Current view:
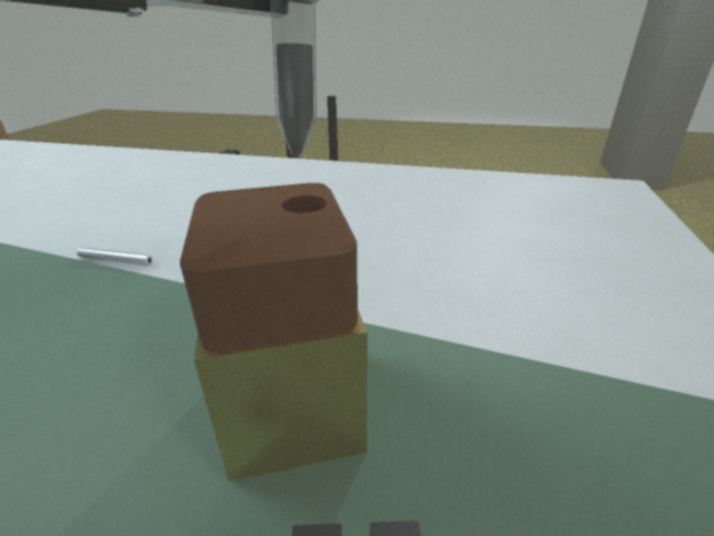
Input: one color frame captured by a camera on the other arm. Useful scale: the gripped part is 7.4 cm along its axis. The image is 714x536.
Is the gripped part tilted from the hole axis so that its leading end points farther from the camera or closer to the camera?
closer

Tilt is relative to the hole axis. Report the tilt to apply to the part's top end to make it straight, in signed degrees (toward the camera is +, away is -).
+10°

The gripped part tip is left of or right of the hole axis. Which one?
left

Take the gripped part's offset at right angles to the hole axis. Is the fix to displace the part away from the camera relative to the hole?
No

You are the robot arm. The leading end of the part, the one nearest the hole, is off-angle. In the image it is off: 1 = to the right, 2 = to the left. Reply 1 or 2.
2

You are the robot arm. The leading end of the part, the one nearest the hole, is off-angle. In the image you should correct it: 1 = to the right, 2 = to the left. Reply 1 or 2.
1

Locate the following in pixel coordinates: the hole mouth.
[304, 203]

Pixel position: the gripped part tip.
[297, 156]

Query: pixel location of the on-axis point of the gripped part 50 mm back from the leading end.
[293, 17]

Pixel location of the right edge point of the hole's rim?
[326, 202]

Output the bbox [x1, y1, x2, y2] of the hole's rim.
[281, 195, 326, 213]

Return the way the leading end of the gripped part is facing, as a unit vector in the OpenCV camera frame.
[-0.02, 0.93, 0.36]

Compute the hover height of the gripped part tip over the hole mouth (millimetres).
19.7 mm

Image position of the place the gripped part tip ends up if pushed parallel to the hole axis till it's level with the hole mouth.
[301, 200]
